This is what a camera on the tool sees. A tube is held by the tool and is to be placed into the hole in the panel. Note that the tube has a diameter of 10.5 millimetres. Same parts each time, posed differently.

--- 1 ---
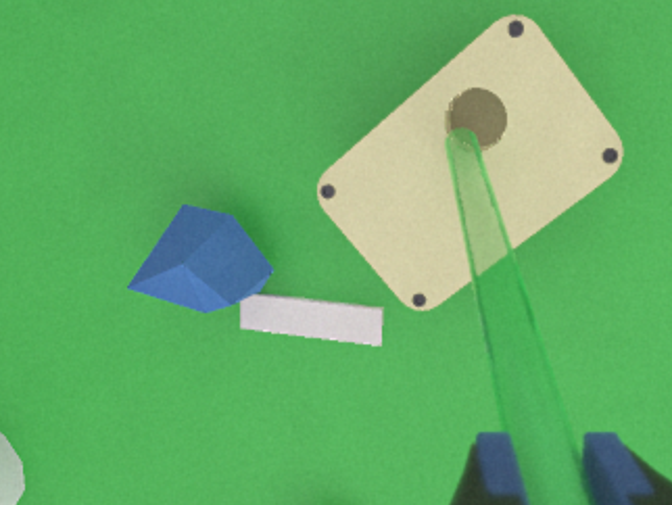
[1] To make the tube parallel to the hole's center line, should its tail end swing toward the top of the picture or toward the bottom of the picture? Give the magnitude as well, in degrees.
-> 15.4 deg up
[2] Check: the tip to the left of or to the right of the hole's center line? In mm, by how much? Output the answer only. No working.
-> 4.4 mm left
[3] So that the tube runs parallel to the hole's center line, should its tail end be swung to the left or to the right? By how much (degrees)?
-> 9.8 deg left
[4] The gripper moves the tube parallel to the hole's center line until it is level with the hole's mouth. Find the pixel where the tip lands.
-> (461, 143)

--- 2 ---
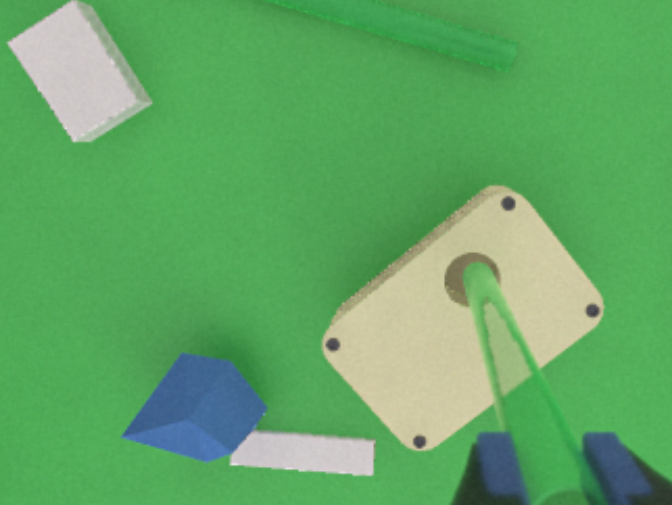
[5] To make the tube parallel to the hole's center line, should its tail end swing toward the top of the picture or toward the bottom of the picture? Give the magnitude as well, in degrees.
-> 0.0 deg
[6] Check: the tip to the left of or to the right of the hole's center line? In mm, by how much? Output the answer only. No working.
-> 1.7 mm right
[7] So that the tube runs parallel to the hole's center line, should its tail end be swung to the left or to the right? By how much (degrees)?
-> 0.1 deg left
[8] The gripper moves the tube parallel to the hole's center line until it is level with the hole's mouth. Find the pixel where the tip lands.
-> (477, 277)

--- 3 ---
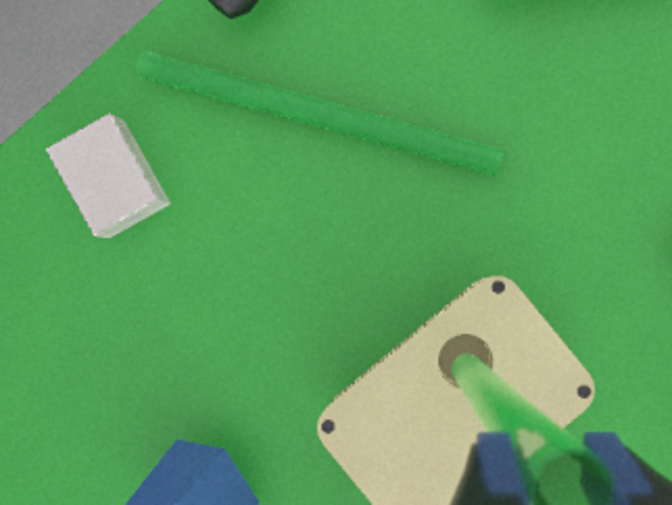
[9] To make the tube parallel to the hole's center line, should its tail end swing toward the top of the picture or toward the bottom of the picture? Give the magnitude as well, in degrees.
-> 0.8 deg down
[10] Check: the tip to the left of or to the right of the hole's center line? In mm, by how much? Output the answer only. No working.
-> 0.1 mm right
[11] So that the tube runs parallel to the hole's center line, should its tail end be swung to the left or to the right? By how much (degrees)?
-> 1.6 deg left
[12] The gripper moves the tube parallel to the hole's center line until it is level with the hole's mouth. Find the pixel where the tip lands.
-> (465, 367)

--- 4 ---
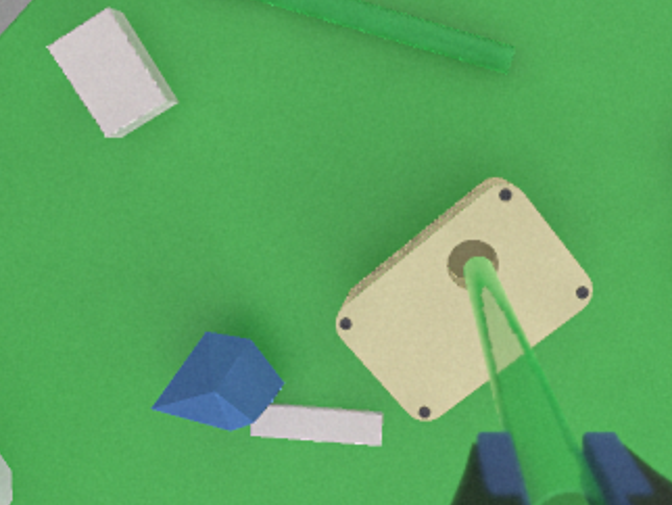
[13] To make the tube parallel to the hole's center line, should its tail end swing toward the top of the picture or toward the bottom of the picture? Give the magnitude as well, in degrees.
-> 0.0 deg
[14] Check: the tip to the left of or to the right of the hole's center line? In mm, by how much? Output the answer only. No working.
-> 0.3 mm right
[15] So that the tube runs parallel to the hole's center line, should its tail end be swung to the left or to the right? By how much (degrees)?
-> 0.0 deg
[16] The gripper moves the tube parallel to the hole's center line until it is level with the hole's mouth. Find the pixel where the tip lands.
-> (473, 258)

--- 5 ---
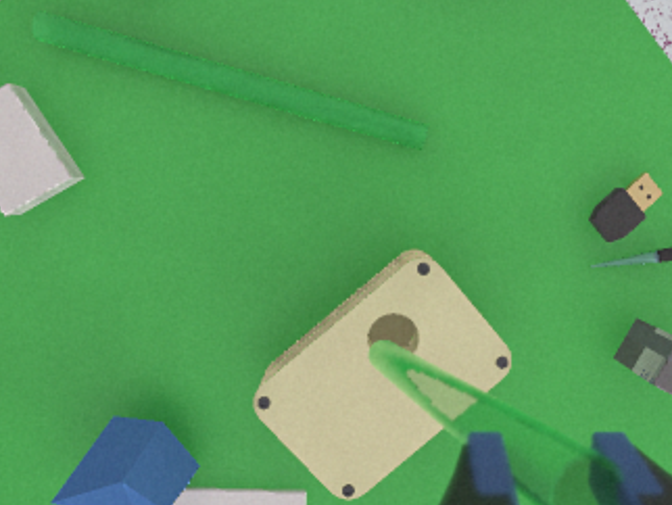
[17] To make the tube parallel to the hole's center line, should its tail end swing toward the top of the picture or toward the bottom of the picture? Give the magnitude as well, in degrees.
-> 8.0 deg down
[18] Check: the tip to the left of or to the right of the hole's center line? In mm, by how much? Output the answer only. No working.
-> 4.8 mm left
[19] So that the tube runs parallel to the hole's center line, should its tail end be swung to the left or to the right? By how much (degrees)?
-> 7.2 deg left
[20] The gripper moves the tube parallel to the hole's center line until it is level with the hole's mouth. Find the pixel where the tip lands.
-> (380, 339)

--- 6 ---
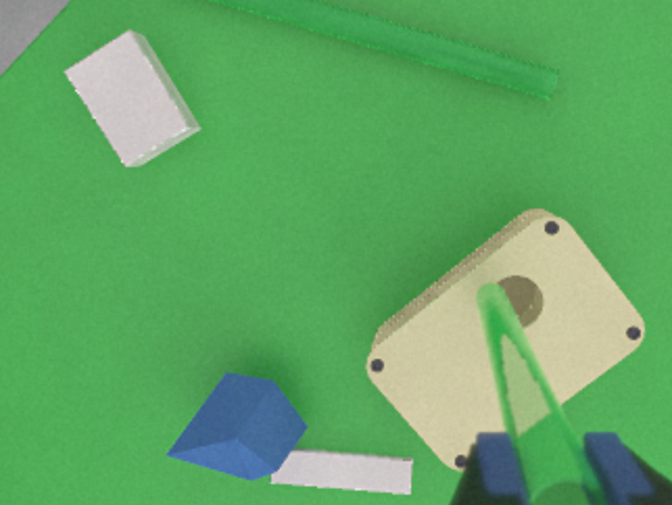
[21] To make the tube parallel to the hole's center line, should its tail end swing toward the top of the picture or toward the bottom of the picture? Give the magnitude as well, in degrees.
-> 2.0 deg down
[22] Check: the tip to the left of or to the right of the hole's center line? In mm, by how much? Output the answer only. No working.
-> 8.8 mm left
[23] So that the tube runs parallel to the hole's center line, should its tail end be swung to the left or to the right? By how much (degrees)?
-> 1.2 deg right
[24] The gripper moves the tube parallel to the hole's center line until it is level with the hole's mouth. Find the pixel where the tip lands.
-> (490, 296)

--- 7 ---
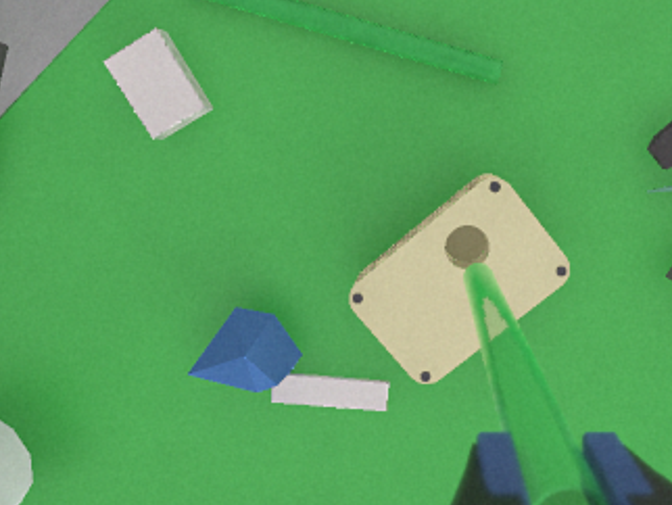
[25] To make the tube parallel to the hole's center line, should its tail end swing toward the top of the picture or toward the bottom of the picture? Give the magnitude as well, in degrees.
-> 0.0 deg
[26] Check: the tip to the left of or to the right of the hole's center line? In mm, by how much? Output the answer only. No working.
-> 0.0 mm
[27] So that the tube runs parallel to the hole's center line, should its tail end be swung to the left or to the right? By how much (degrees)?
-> 0.0 deg
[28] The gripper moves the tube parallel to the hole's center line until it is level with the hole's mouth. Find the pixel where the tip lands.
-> (467, 247)

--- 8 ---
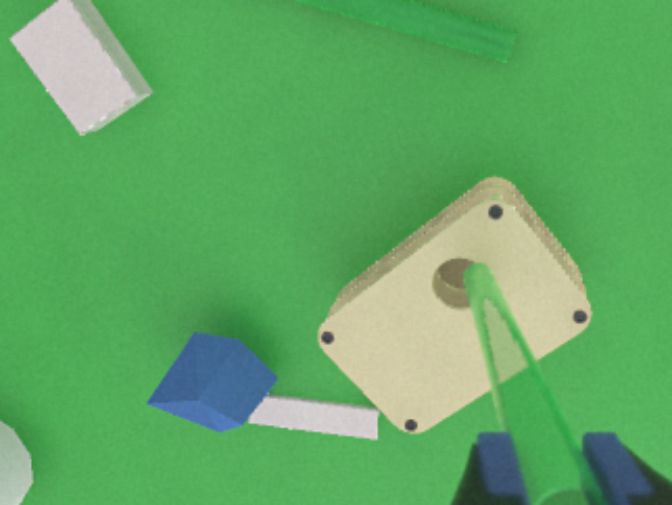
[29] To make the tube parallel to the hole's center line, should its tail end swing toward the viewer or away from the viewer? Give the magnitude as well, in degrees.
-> 11.2 deg away
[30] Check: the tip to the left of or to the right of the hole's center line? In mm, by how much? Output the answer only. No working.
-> 6.0 mm right
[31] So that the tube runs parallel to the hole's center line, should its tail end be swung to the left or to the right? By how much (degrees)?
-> 5.1 deg left
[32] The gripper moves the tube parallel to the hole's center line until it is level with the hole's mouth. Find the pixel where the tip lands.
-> (478, 276)
